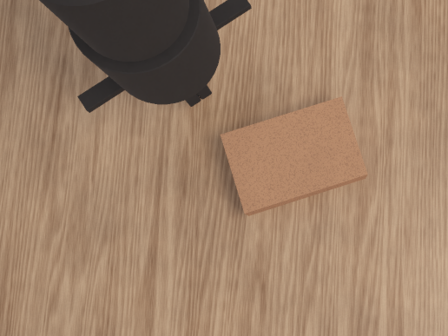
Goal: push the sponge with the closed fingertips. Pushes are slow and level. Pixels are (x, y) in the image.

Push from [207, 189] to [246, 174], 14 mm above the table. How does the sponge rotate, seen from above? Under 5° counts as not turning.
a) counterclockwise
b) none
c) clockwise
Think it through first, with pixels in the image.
In the image, it goes mostly right.
The center of mass is at [294, 157].
The push's line passes through the center of mass.
Pushing right, through the center of mass, slides it with almost no turn.
Answer: b
